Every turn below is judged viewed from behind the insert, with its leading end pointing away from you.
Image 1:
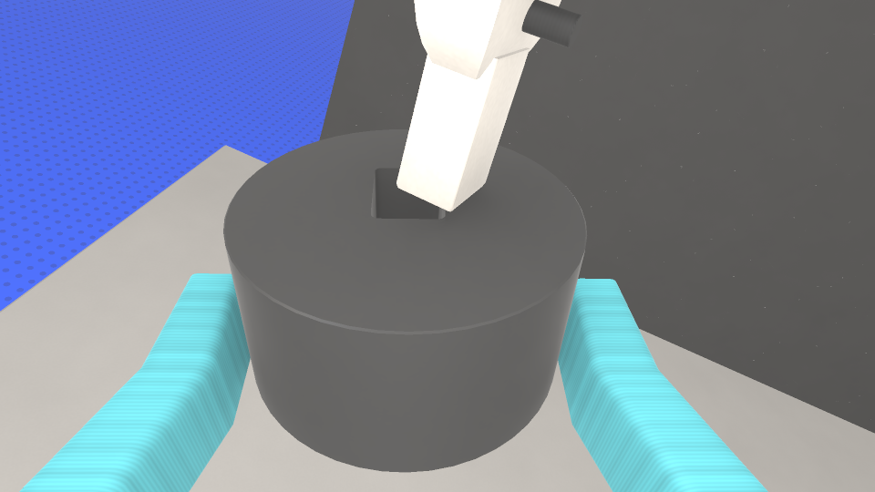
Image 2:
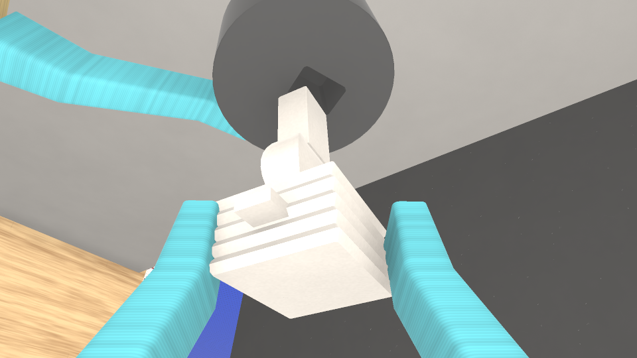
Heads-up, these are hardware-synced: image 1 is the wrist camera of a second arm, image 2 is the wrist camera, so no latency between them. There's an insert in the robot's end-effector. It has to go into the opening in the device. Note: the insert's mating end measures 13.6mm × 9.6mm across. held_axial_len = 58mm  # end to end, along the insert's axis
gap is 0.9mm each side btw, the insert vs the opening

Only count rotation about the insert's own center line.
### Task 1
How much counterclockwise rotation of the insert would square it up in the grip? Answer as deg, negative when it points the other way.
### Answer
-28.1
